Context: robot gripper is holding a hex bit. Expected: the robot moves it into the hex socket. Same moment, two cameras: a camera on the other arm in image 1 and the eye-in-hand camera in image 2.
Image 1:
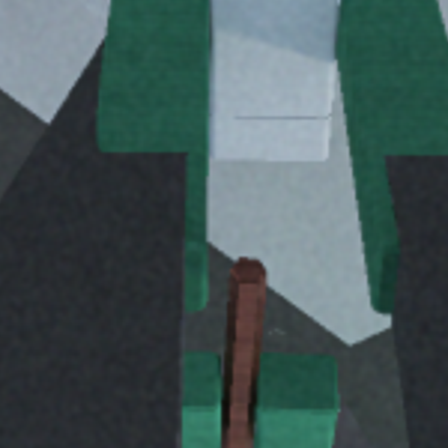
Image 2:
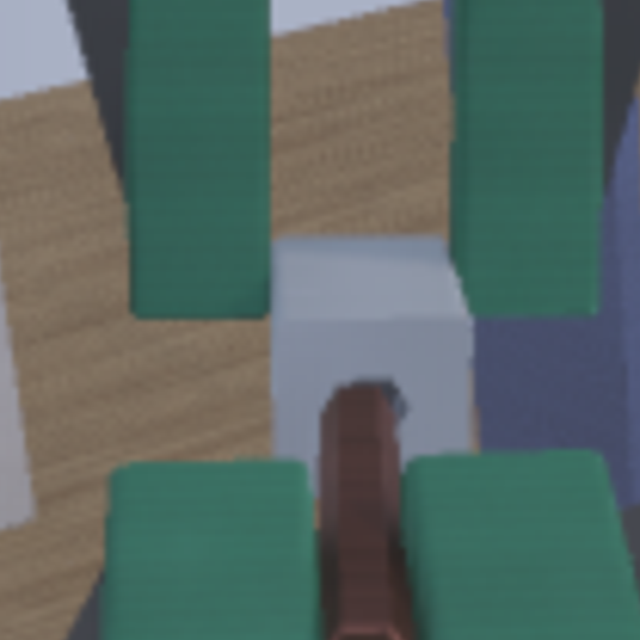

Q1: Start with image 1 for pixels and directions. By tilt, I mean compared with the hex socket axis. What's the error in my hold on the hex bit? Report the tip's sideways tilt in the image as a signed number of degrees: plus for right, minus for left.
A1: 2°
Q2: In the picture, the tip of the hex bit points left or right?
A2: right
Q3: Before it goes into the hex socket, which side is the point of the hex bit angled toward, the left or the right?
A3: It's angled toward the right.
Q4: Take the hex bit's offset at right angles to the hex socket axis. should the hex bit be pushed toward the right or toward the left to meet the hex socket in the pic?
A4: toward the right
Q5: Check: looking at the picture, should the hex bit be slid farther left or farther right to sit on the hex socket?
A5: Farther right
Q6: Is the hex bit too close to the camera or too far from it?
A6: Too close
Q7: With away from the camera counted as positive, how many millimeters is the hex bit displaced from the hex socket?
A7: -6.0 mm
